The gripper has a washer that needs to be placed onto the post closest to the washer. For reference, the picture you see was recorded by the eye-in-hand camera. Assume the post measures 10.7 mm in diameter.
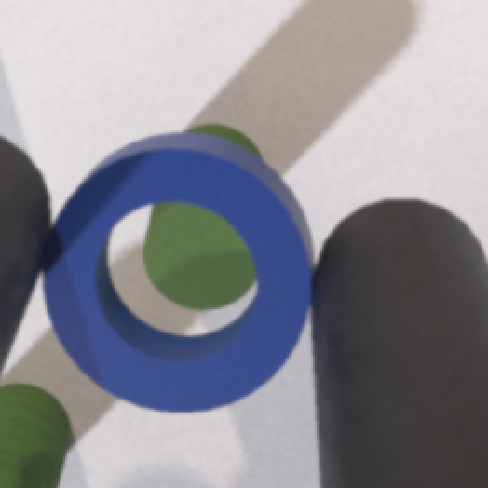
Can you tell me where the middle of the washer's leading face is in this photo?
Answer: (185, 259)
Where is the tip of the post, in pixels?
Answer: (202, 254)
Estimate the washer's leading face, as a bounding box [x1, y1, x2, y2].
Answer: [58, 131, 315, 385]
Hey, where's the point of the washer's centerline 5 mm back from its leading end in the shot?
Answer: (177, 277)
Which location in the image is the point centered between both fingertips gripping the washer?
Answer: (181, 257)
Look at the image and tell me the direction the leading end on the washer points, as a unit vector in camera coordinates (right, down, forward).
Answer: [0.11, -0.09, 0.99]
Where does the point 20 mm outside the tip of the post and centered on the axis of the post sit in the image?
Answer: (189, 360)
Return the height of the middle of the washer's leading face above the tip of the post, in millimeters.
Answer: 11.4 mm
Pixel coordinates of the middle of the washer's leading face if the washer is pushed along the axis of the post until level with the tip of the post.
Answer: (193, 206)
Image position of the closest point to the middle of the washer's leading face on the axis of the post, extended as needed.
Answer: (195, 311)
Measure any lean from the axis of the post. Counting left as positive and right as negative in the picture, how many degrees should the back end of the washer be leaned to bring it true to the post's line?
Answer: -5°
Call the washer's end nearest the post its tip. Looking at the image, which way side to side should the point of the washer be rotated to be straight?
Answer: Left
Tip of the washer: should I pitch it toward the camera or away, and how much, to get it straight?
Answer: Toward, 6°
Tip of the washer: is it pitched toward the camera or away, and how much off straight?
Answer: Away, 6°
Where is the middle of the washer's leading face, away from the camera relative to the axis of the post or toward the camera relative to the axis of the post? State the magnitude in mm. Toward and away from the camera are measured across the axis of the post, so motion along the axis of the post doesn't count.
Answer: Toward, 4.4 mm
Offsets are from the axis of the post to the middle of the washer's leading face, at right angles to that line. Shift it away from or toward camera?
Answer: Away
